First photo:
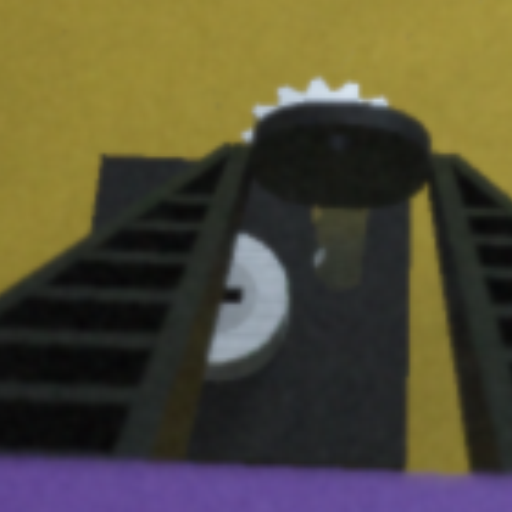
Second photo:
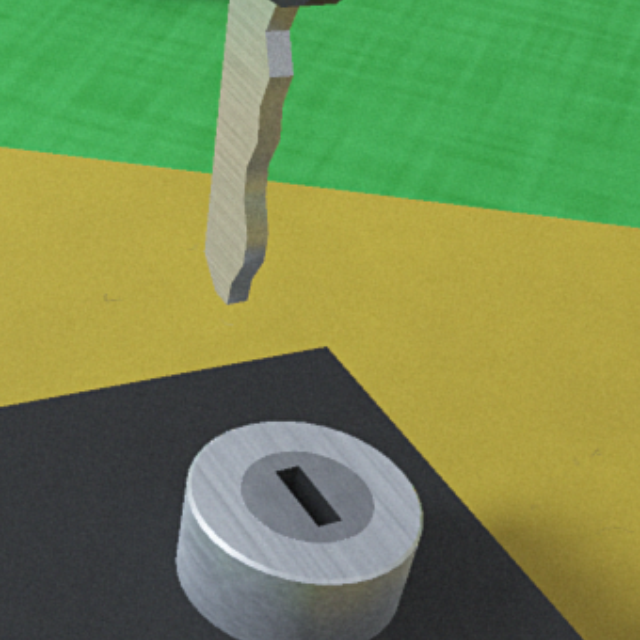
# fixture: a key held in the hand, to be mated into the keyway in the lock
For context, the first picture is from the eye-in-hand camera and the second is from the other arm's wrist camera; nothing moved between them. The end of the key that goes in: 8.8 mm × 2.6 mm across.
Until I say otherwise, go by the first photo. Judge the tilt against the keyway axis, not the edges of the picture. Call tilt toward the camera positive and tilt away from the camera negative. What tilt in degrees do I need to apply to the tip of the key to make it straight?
-1.7°
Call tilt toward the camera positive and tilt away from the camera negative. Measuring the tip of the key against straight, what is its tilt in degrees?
+1.7°
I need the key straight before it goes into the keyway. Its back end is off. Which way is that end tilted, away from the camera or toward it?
Away from the camera.
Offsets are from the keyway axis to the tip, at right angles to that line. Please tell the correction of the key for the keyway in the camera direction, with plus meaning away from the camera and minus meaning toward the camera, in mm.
+4 mm
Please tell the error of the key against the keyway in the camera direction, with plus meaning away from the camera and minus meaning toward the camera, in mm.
-4 mm
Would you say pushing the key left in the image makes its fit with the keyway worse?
No
